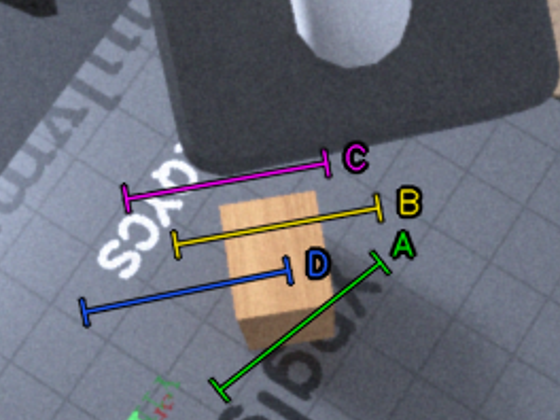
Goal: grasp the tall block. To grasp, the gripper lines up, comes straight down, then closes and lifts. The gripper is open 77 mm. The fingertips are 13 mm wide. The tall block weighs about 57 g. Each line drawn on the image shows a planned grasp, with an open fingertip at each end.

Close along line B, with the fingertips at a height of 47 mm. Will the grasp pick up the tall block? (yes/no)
yes
